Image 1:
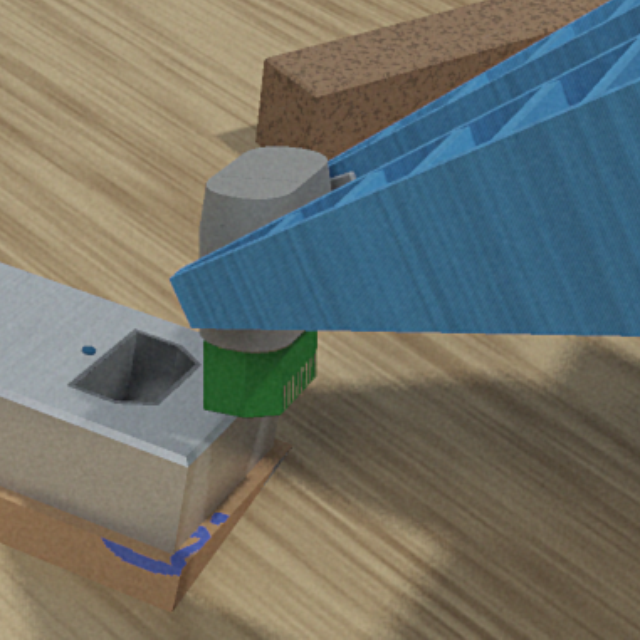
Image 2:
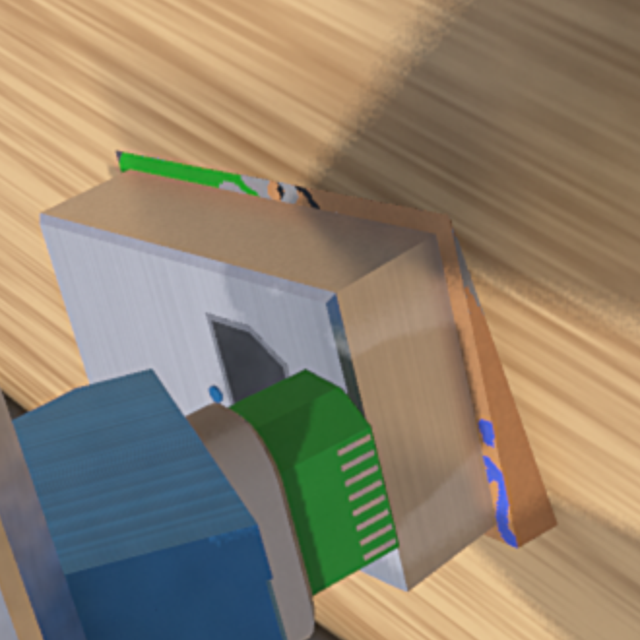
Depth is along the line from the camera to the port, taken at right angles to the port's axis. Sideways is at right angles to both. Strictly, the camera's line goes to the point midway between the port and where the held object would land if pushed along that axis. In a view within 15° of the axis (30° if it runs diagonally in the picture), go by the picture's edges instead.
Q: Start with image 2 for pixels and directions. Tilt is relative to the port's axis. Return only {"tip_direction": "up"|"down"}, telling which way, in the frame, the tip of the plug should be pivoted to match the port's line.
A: {"tip_direction": "up"}

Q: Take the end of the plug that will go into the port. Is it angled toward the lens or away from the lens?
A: Toward the lens

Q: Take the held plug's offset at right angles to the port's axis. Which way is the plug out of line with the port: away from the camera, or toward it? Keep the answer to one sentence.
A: It is out of line toward the camera.

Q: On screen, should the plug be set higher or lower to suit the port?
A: higher

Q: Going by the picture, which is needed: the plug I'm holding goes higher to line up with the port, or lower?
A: higher

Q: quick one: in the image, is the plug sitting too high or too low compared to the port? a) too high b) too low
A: b
